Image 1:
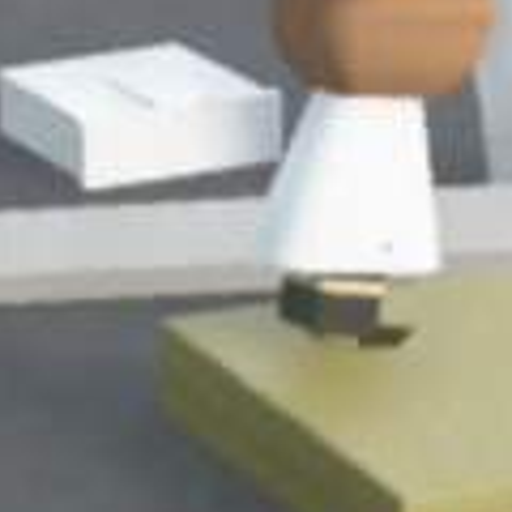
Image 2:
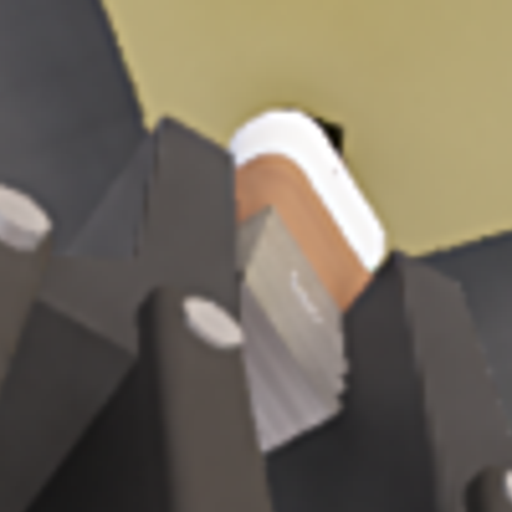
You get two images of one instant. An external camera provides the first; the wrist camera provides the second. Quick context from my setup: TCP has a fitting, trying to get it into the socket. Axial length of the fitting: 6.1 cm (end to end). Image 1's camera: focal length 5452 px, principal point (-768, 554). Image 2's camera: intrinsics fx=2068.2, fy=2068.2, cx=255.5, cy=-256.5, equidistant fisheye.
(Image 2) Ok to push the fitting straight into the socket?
No. Tilt the fitting's tail end 4 deg right and 10 deg away from the camera, pivoting on its tip. Roll it 15 deg clockwise, as seen from its tail end. Shift the fitting 1.1 mm left and 3.1 mm toward the camera. Then guide it straight in.
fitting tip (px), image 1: (330, 325)
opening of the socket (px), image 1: (361, 335)
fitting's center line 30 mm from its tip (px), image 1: (378, 26)
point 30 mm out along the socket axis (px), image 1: (354, 39)
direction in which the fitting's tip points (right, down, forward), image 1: [-0.10, 0.96, 0.27]
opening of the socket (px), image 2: (300, 154)
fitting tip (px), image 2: (310, 185)
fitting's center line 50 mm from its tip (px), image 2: (261, 329)
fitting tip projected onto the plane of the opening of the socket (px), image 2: (310, 180)
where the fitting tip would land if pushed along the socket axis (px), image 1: (330, 339)
